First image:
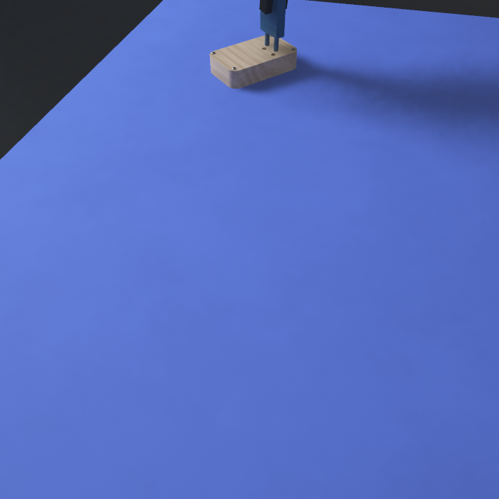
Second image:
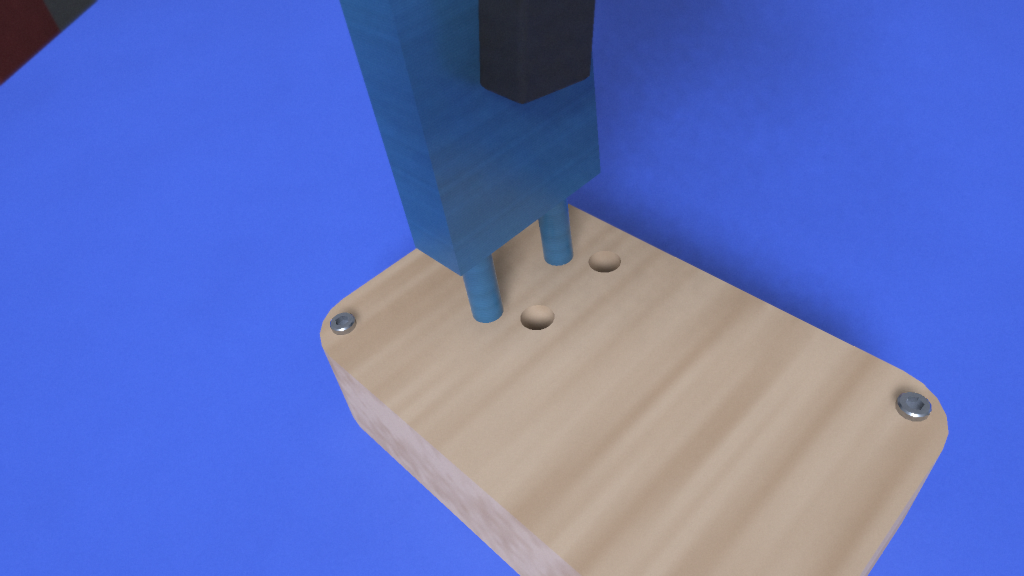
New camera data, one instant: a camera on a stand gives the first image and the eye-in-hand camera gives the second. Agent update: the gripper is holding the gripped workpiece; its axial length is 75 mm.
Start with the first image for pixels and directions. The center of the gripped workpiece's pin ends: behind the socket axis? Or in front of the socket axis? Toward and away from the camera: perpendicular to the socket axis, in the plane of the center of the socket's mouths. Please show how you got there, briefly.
The first image: leading end at (271, 48), socket at (269, 51)
The second image: leading end at (524, 285), socket at (572, 288)
Let g be the gap along the axis, d the offset away from the first image's camera, and s the offset to the right in the first image
s ≈ 2.6 mm
In the first image it looks 3.6 mm out along the axis: 0.9 g + 0.43 d = 3.6
In the second image it looks -7.9 mm across the axis (right is positive): -0.98 d - 0.18 s = -7.9
Solving: g = 0.4 mm, d = 7.6 mm
So: behind
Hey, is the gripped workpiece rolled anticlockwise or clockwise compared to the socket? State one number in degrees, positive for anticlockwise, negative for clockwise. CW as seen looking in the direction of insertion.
-1
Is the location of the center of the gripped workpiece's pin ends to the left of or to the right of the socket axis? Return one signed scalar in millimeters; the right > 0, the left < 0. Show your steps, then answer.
Leading end at (271, 48), socket at (269, 51)
Gap along the axis ≈ 0.4 mm
Pushed straight in, it lands at (271, 48)
Its miss has a component of 2.4 px to the right
Scale that way ≈ 0.93 px/mm
Offset = 2.4 / 0.93 = 2.6 mm
So: 2.6
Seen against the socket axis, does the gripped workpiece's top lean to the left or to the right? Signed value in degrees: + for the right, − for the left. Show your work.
Leading end at (271, 48)
30 mm back along its center line: (272, 19)
If it were straight, that would be at (271, 19)
The difference has a component of 0.5 px to the right
At about 0.96 px/mm, that's 0.5 / 0.96 = 0.5 mm
Its top leans asin(0.5 / 30) = 1° that way, so its leading end points to the left
So: 1
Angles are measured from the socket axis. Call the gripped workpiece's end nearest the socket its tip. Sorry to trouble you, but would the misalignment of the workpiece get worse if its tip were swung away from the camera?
No
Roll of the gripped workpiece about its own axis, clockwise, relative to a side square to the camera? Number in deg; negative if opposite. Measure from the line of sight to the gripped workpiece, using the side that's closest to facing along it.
-35
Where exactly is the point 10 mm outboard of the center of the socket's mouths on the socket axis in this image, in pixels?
(269, 42)
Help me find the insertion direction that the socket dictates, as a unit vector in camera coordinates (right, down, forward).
[0.02, 0.69, 0.73]
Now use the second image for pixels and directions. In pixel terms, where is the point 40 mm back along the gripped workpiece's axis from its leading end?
(485, 66)
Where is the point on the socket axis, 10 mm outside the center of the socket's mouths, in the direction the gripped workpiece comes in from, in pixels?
(569, 243)
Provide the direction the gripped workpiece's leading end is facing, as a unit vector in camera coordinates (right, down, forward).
[0.14, 0.72, 0.68]
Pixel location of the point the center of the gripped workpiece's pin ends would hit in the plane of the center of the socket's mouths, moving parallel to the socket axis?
(525, 286)
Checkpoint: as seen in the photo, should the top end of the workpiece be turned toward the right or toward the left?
right
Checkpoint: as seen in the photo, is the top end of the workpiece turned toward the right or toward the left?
left
